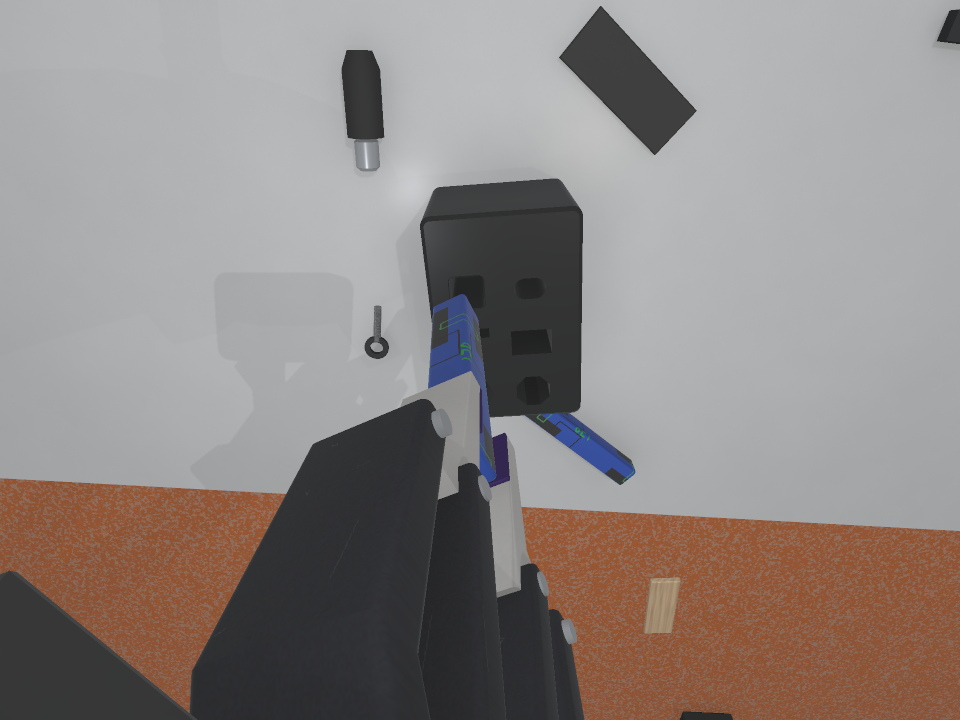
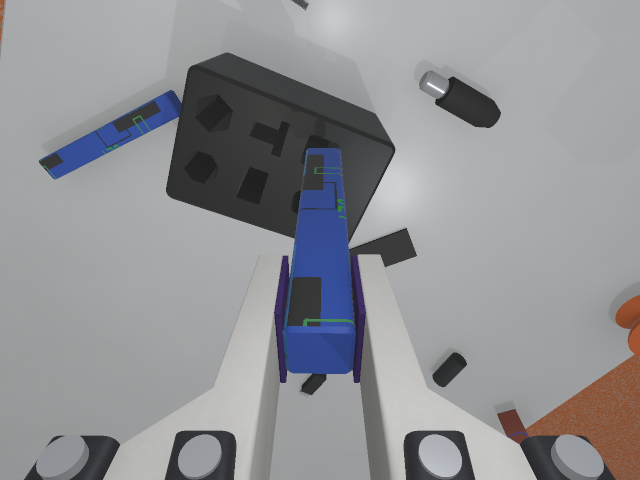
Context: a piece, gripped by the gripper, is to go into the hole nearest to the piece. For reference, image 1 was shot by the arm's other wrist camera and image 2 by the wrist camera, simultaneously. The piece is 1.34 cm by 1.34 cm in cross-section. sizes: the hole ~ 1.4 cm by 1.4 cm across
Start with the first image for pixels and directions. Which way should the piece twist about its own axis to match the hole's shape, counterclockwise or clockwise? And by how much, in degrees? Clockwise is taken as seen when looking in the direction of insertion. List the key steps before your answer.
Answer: Across its tip, its midline runs from (441, 321) to (470, 307)
Matched to the hole, that would run from (440, 315) to (471, 313)
So it's rolled about 21° counterclockwise
=> Clockwise, 21°

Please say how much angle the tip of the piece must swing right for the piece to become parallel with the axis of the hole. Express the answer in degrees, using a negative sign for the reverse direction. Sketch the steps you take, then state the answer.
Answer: Tip at (455, 314)
30 mm back along its center line: (456, 350)
If it were straight, that would be at (451, 351)
The difference has a component of 4.9 px right
At about 3.1 px/mm, that's 4.9 / 3.1 = 1.6 mm
Its rear end leans asin(1.6 / 30) = 3° that way, so its tip points left
=> 3
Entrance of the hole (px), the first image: (467, 293)
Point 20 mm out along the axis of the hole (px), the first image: (465, 312)
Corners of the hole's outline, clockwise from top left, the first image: (448, 277), (483, 275), (485, 307), (451, 310)
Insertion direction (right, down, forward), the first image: [0.00, -0.47, 0.88]
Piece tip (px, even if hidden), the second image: (323, 163)
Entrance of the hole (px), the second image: (319, 154)
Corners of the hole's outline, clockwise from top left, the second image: (310, 134), (340, 145), (328, 173), (299, 162)
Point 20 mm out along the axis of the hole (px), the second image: (320, 170)
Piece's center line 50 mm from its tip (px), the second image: (321, 234)
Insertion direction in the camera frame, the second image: [0.00, -0.52, 0.85]
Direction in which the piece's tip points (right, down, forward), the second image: [0.02, -0.56, 0.83]
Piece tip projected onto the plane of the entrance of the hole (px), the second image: (322, 147)
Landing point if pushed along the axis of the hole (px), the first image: (458, 293)
